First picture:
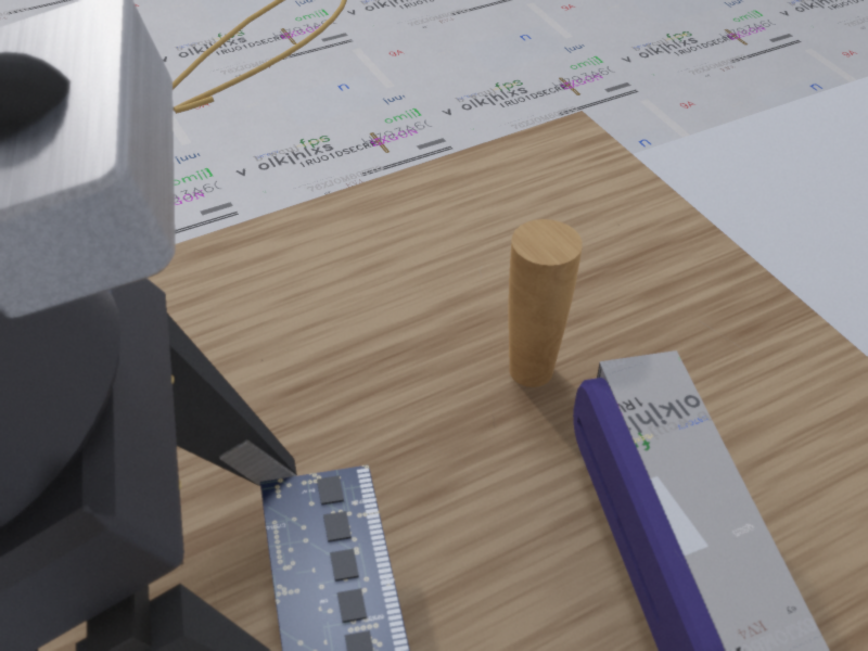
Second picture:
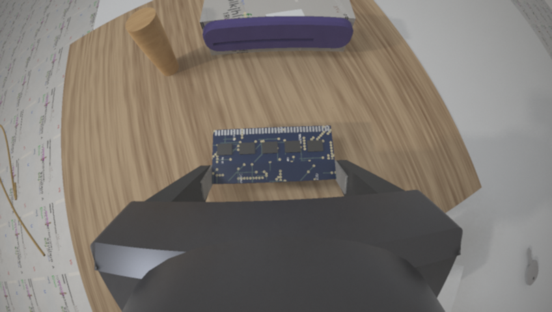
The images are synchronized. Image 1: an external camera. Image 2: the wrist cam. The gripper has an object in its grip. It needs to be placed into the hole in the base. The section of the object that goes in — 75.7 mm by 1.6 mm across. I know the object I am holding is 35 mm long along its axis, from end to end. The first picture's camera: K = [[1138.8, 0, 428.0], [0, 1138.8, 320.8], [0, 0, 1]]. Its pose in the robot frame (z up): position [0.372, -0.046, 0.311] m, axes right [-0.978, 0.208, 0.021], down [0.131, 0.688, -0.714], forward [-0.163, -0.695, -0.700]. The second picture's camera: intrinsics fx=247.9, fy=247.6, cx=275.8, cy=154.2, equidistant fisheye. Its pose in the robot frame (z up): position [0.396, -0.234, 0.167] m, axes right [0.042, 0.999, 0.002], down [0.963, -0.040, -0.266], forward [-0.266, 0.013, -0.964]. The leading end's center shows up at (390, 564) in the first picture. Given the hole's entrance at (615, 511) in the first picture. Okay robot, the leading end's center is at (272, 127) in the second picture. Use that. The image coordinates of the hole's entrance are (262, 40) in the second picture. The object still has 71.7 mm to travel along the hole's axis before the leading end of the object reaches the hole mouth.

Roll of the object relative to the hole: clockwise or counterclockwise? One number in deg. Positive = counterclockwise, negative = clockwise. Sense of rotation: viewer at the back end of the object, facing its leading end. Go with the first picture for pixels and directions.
0
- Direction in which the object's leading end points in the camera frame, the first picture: [0.98, -0.13, 0.16]
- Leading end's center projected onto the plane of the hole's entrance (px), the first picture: (619, 526)
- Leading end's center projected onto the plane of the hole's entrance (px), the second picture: (268, 41)
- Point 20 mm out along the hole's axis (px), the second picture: (263, 61)
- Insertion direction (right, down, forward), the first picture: [0.98, -0.13, 0.16]
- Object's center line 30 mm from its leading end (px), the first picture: (290, 581)
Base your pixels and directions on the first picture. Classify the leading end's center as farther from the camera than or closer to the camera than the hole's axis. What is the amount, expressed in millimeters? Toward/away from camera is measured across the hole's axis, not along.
Closer, 1.3 mm
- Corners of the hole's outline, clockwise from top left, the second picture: (212, 43), (313, 38), (313, 41), (213, 45)
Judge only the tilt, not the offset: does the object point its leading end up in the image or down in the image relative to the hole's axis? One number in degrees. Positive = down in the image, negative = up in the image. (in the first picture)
0
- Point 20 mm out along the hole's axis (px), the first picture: (553, 522)
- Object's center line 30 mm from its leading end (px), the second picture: (273, 174)
